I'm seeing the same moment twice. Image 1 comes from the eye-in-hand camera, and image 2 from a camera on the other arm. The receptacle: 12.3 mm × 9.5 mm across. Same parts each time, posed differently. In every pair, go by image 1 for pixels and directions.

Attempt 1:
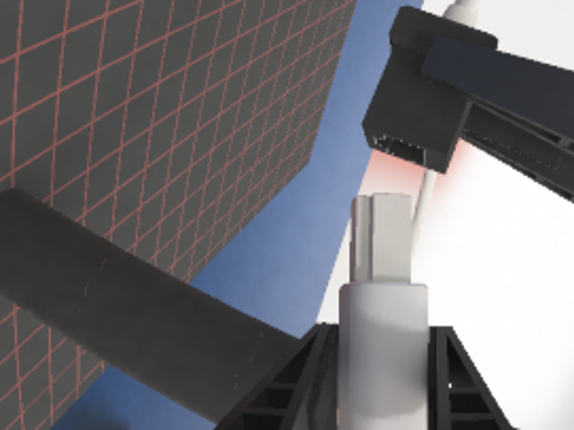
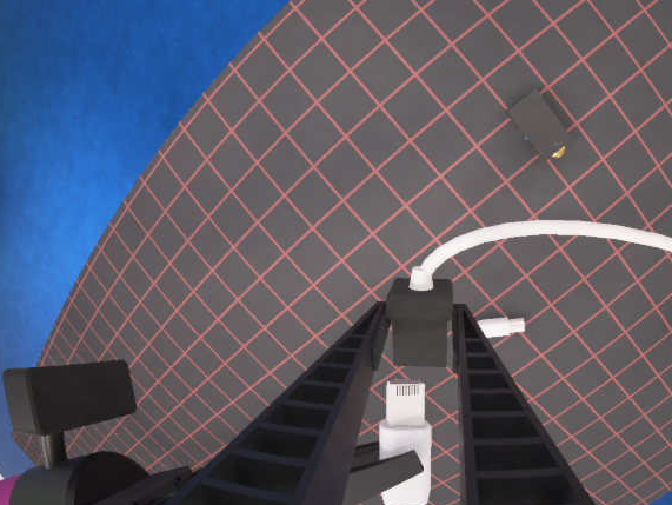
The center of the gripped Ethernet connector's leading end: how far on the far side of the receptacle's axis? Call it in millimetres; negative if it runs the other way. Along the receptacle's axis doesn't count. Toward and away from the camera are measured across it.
-5.4

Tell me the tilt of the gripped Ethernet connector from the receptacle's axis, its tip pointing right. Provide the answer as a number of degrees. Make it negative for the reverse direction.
-20
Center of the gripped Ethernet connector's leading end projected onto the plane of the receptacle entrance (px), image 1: (406,144)
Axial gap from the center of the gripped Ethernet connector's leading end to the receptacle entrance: 10.6 mm

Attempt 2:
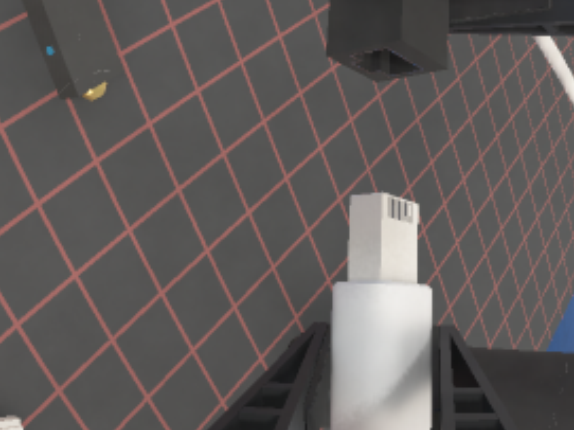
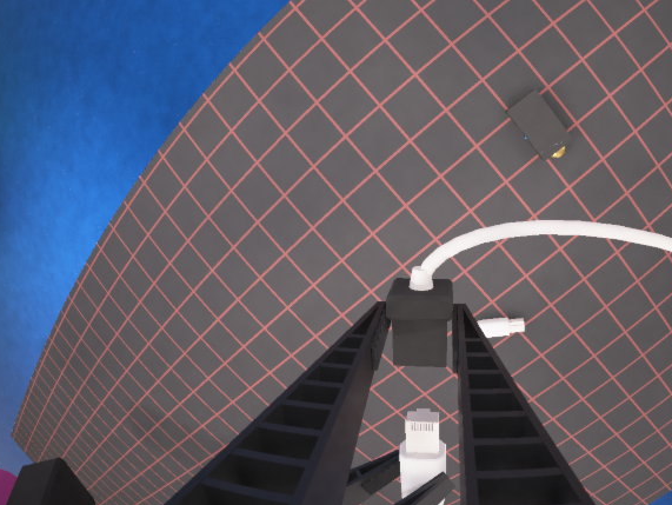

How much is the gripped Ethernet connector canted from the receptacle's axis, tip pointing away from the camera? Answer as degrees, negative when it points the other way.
0

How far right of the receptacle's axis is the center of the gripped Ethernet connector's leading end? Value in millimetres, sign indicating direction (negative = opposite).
0.1

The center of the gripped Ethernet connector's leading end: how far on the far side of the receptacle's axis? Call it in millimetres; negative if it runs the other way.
0.1

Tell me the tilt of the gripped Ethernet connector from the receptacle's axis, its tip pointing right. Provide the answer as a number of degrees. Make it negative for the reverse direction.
0
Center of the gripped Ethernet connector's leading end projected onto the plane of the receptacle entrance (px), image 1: (388,62)
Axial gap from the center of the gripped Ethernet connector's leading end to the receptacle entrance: 25.4 mm
